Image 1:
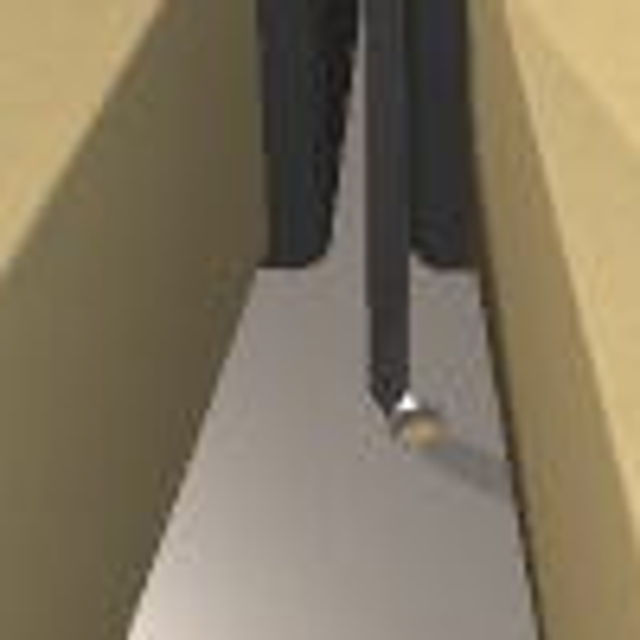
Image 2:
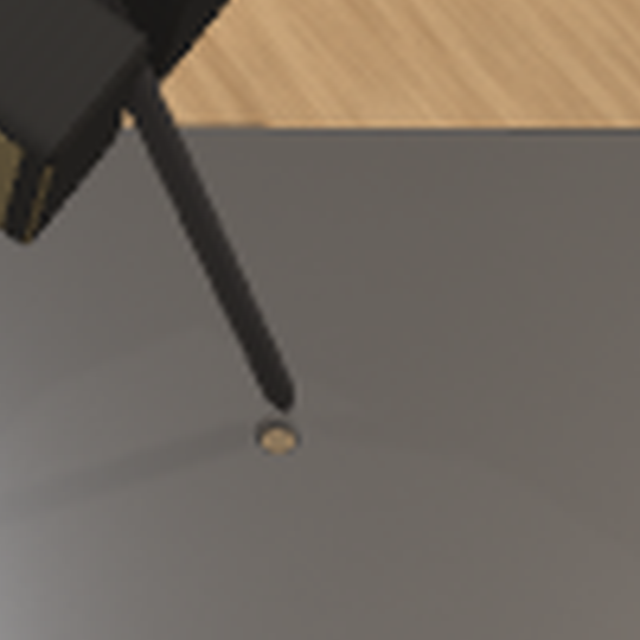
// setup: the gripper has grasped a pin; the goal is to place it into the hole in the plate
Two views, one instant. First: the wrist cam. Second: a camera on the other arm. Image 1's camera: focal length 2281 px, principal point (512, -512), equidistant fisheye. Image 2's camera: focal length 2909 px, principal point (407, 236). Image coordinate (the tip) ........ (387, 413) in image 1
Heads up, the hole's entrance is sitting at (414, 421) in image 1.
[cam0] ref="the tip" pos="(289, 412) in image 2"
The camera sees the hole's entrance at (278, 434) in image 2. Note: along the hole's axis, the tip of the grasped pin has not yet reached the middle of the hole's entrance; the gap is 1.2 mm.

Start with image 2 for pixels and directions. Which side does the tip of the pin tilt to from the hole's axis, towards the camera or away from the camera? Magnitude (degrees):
away, 4°
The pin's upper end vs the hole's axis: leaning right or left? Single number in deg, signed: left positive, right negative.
11
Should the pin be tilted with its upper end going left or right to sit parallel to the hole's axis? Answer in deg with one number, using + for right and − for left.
11
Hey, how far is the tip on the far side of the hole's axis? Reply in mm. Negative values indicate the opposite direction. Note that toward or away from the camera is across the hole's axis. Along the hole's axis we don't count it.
1.3
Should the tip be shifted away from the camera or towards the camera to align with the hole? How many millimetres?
towards, 1.3 mm
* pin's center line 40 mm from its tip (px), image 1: (389, 36)
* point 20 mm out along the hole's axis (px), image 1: (361, 226)
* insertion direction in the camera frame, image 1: [0.13, 0.85, 0.52]
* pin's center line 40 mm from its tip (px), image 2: (174, 165)
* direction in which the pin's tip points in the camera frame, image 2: [0.16, 0.47, 0.87]
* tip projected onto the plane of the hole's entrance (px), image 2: (288, 419)
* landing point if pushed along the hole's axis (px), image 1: (390, 423)
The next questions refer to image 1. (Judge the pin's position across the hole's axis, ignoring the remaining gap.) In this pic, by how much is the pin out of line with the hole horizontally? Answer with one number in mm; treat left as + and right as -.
+1.5 mm
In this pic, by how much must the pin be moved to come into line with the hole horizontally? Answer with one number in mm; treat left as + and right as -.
-1.5 mm
